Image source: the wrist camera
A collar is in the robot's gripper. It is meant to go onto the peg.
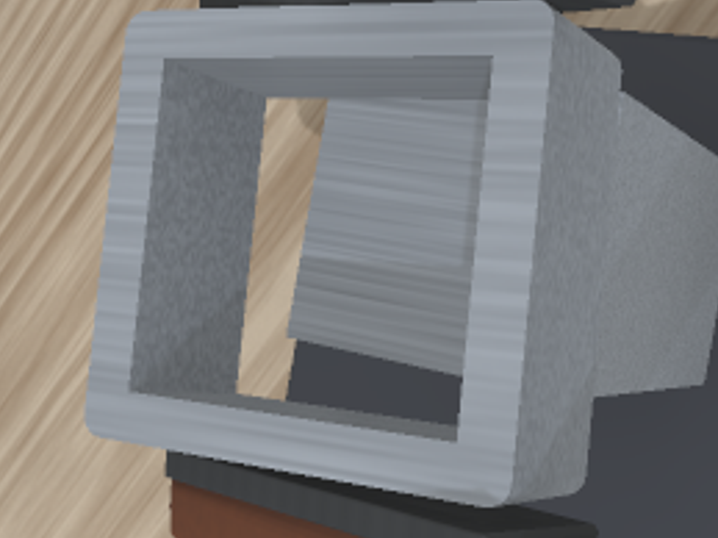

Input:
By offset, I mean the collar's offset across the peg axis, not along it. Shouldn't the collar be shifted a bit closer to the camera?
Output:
Yes
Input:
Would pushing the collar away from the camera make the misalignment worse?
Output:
Yes
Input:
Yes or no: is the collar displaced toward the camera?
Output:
No
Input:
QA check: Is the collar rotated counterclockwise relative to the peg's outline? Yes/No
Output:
Yes
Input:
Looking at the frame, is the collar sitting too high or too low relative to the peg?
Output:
Too low
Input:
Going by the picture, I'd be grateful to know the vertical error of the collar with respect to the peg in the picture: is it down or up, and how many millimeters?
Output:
Down, 3.2 mm
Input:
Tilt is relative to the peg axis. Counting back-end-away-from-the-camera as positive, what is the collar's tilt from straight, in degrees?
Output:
3 degrees
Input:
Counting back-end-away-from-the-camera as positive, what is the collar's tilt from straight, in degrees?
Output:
3 degrees
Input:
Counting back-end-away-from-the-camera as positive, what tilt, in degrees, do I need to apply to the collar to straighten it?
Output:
-3 degrees
